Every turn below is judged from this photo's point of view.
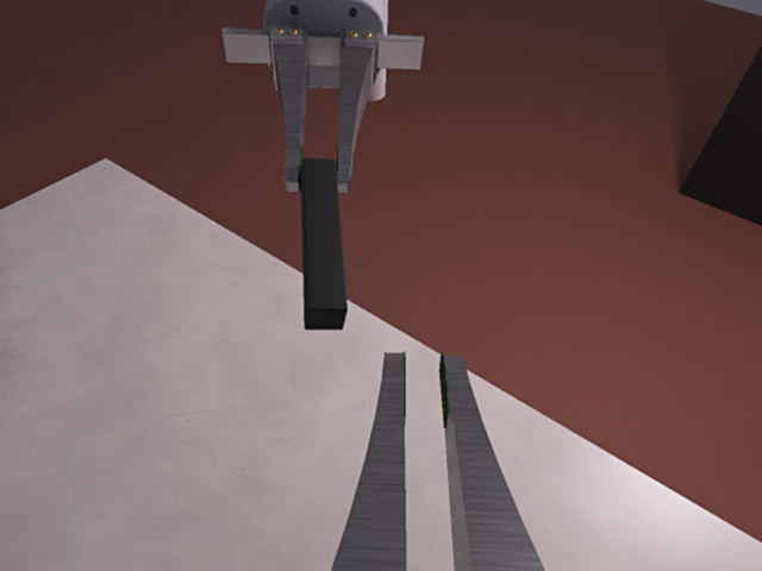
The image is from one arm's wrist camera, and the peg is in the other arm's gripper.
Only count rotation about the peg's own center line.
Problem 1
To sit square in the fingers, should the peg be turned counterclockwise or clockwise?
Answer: counterclockwise
